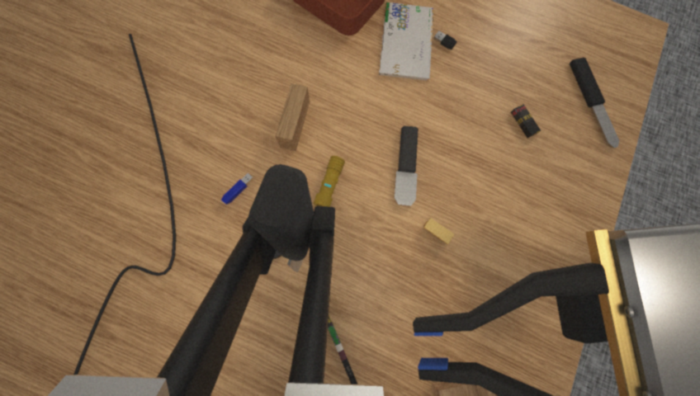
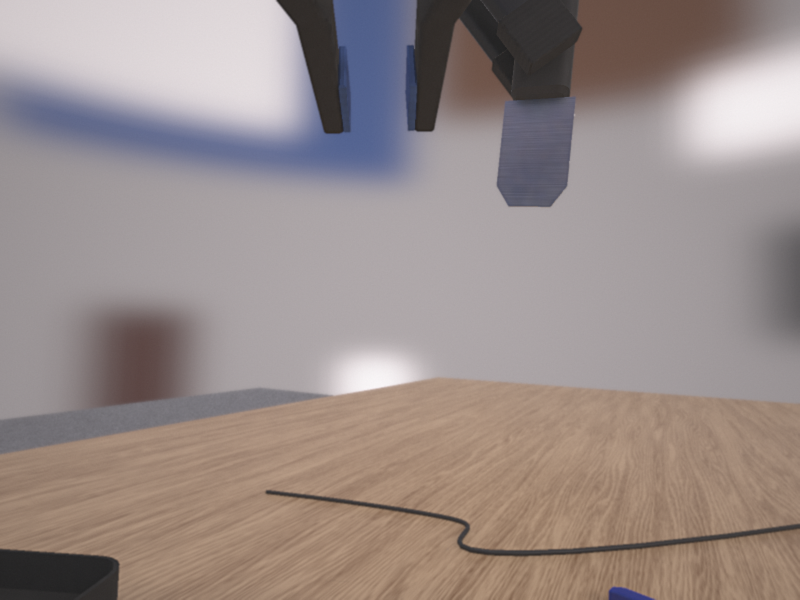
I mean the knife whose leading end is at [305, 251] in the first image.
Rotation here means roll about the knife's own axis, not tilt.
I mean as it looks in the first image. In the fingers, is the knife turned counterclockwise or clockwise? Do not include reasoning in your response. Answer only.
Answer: Clockwise
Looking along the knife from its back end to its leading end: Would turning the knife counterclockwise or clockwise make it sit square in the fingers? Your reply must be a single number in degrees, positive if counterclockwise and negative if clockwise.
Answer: 15
